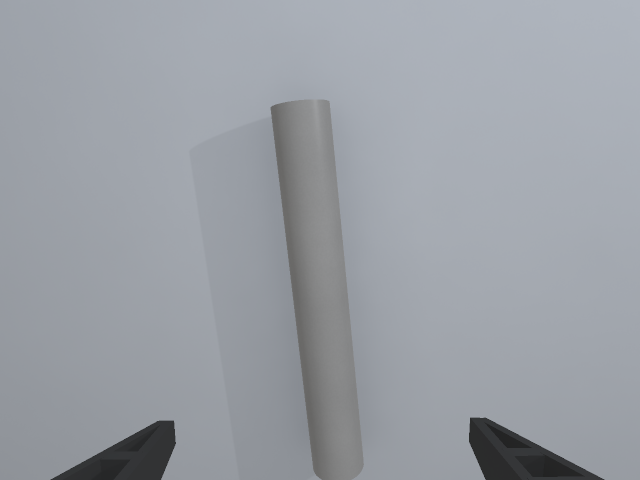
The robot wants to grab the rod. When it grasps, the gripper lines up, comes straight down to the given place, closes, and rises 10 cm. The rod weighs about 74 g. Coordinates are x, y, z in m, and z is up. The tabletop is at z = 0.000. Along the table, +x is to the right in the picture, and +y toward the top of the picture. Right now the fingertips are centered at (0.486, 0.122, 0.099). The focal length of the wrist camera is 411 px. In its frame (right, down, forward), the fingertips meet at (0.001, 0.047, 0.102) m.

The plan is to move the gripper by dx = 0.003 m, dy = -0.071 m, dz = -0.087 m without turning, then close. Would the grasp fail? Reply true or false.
false
